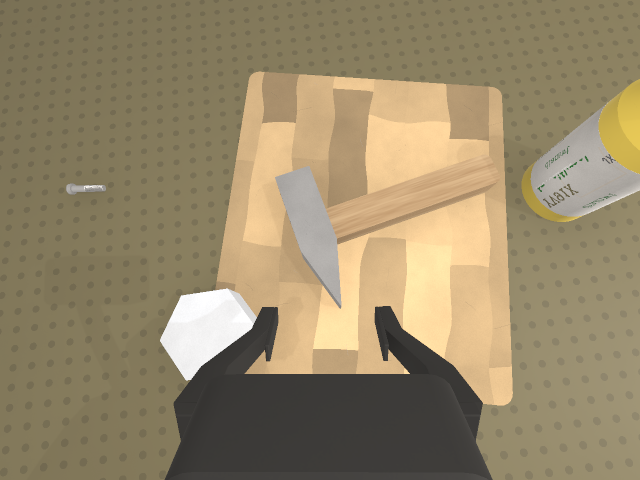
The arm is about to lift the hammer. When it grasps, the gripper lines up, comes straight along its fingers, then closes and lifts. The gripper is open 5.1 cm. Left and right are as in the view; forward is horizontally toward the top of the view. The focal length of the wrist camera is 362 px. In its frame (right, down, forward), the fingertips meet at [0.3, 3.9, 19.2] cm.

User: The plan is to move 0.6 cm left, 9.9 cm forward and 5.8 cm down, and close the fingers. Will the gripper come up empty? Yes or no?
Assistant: Yes
